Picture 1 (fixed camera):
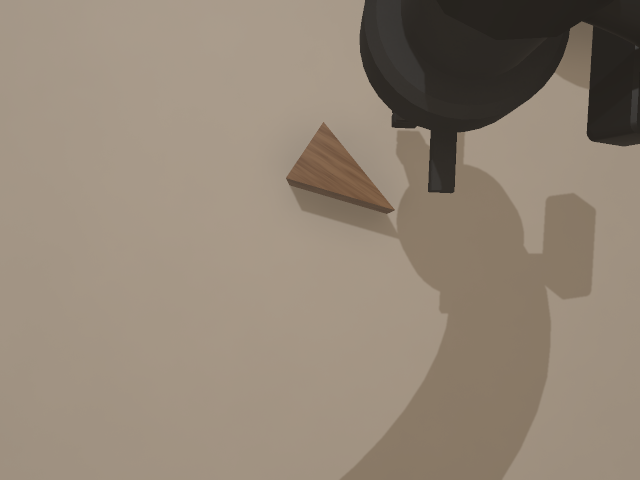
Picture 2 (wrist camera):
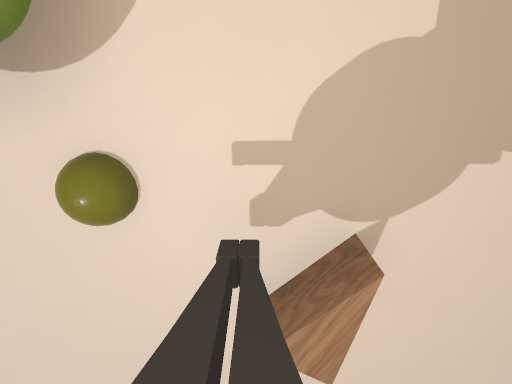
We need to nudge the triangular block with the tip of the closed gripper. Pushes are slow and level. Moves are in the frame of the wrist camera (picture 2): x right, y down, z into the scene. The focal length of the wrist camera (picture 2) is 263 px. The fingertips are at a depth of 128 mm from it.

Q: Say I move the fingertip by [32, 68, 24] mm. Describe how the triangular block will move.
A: It slides, and turns counterclockwise by about 50° (seen from above).

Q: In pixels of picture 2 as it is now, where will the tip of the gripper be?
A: [298, 362]

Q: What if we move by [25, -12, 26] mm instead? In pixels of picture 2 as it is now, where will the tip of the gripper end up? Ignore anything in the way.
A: [285, 222]
